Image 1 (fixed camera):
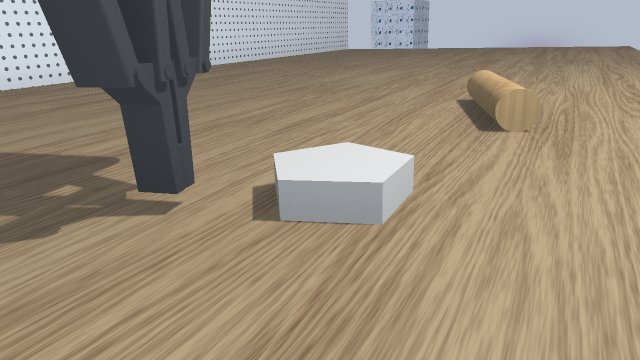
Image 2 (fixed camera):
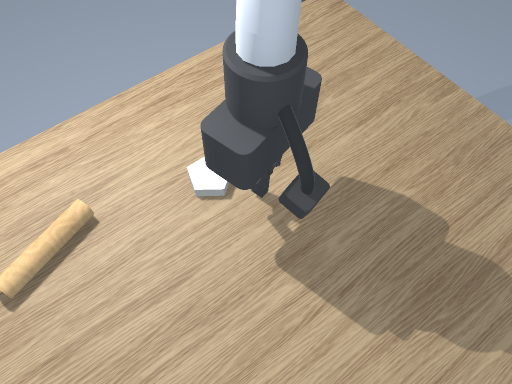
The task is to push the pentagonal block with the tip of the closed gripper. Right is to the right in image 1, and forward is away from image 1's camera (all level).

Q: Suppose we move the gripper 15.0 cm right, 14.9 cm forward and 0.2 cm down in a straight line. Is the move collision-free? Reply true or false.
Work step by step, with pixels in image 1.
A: Path of the gripper's tip: (167, 187) to (448, 113)
Height above the table: 0.8 cm to 0.6 cm
Nothing is in the way.
Answer: true
